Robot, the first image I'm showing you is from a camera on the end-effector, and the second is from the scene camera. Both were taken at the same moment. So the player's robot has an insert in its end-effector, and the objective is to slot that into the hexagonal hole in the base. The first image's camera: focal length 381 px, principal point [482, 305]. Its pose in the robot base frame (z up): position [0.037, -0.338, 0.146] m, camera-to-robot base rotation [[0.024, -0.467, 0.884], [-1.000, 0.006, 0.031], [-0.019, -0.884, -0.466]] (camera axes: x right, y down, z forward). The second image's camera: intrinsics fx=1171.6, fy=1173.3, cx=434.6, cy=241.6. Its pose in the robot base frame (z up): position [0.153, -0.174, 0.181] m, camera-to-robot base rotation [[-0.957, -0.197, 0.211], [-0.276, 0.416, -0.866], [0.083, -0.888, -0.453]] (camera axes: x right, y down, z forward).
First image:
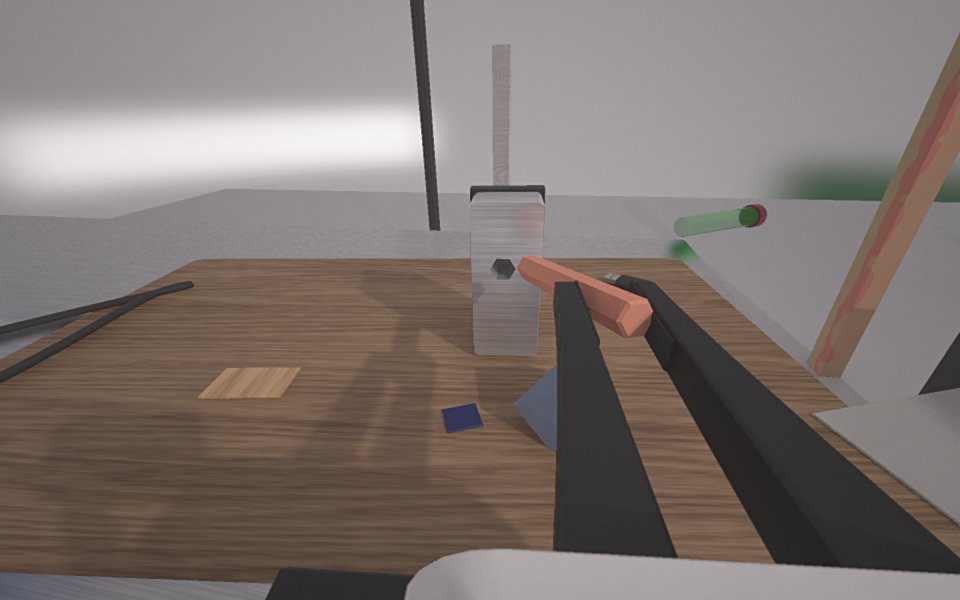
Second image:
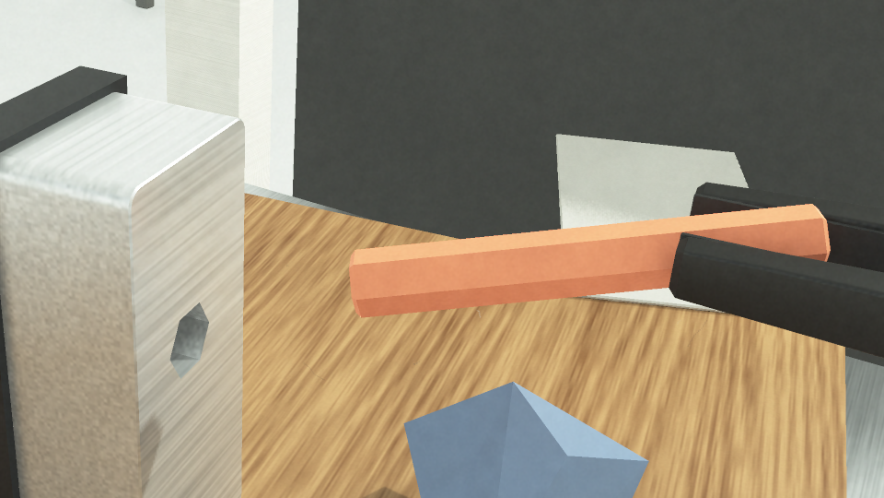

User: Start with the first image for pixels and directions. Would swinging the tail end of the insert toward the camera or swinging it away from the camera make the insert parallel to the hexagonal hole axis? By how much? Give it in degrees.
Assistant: 11° away
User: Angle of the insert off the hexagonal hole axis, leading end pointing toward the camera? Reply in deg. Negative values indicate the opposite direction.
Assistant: -11
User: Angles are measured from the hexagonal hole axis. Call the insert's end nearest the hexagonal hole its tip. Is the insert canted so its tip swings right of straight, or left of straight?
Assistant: Left
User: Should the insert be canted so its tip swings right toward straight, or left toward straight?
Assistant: Right
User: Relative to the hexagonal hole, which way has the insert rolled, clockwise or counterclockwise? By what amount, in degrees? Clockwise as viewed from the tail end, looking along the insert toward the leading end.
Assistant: 0°
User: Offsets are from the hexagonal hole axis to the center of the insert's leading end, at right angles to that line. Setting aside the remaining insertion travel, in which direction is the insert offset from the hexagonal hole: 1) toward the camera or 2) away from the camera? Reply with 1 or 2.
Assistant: 1
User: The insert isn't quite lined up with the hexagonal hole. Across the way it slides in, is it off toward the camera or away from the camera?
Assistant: toward
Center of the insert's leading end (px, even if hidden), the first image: [528, 266]
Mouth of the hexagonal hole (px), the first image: [502, 269]
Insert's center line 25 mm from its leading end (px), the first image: [549, 277]
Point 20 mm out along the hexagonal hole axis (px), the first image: [502, 283]
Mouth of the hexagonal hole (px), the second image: [190, 340]
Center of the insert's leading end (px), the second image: [353, 284]
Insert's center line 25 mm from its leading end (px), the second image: [487, 270]
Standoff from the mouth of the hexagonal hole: 26.9 mm
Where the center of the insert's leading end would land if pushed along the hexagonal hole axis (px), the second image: [223, 252]
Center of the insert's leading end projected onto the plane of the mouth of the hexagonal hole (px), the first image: [526, 248]
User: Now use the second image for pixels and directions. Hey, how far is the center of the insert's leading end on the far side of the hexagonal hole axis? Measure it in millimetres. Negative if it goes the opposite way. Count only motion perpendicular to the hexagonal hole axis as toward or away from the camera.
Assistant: 4.0
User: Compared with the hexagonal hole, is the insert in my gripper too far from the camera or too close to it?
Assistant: It's too far from the camera.
